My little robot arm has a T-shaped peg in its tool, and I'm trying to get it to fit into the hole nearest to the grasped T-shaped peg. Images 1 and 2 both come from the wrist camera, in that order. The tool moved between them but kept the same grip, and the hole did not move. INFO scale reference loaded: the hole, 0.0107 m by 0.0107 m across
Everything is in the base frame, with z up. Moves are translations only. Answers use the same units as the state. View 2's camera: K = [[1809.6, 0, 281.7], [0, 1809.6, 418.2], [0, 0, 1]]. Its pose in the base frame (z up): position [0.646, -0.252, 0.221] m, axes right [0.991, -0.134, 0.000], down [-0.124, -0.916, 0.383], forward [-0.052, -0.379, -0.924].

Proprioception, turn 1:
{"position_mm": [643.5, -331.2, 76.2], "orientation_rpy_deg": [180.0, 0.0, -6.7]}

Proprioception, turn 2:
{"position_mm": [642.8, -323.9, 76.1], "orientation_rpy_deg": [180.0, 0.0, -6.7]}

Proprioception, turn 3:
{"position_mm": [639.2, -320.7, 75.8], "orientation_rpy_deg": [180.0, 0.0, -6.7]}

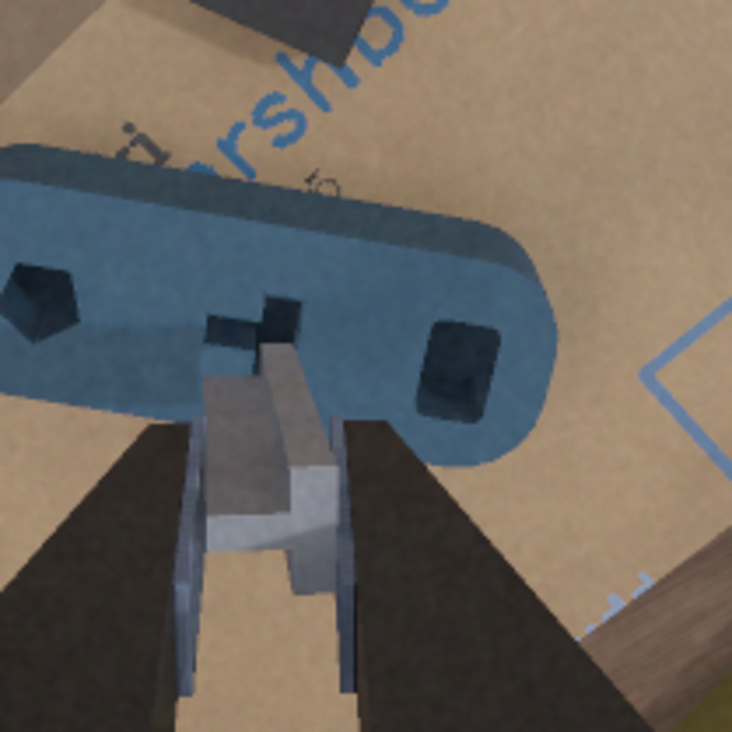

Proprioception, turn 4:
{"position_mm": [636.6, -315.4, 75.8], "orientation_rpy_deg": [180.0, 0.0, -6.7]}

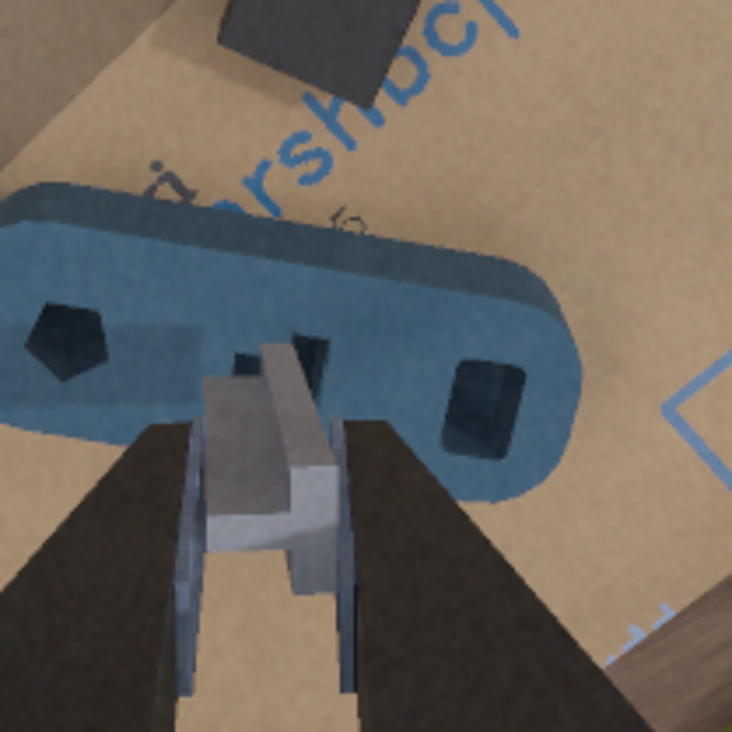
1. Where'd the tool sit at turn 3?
[639.2, -320.7, 75.8]
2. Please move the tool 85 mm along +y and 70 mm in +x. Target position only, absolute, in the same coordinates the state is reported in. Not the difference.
[706.6, -230.4, 75.8]
